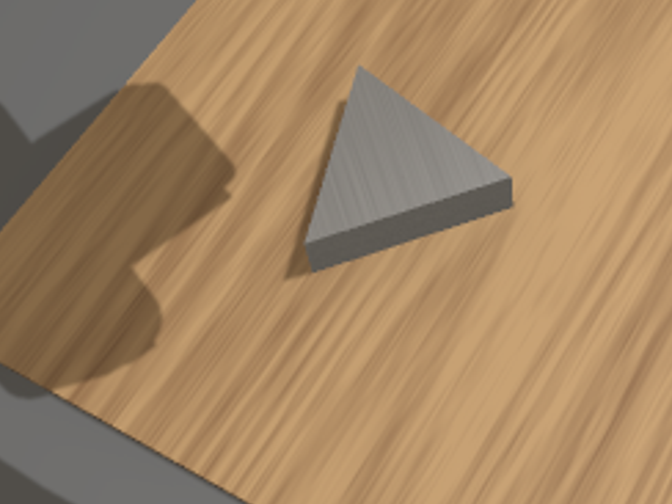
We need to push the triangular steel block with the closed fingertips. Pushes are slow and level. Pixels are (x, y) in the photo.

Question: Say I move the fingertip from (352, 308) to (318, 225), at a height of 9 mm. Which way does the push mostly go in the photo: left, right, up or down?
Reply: up

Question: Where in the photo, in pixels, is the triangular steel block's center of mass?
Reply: (394, 175)

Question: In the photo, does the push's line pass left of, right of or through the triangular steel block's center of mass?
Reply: Left of it

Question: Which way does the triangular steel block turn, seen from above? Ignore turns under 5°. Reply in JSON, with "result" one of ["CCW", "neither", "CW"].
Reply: {"result": "CW"}
